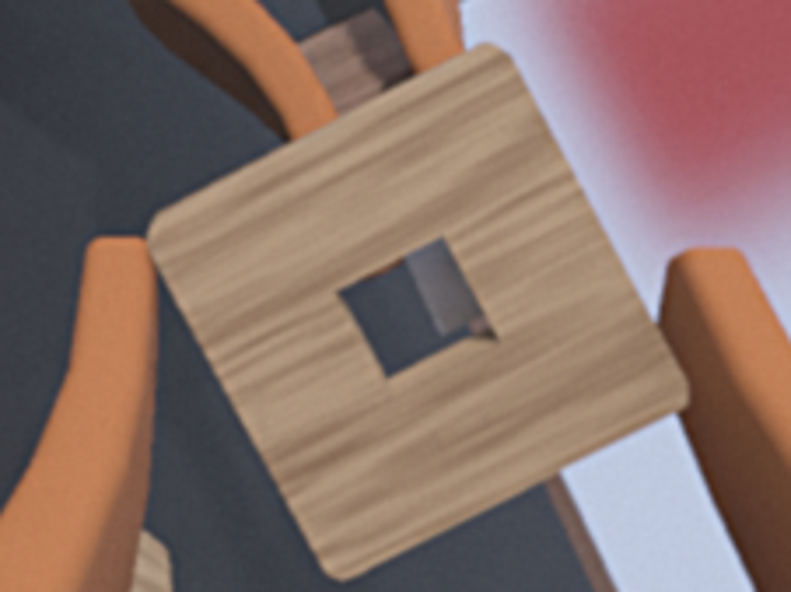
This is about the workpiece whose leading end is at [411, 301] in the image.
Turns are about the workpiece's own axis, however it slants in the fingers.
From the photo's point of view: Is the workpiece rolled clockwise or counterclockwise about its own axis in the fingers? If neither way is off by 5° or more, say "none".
counterclockwise
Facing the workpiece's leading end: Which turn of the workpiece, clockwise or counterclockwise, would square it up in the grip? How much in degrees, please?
29° counterclockwise
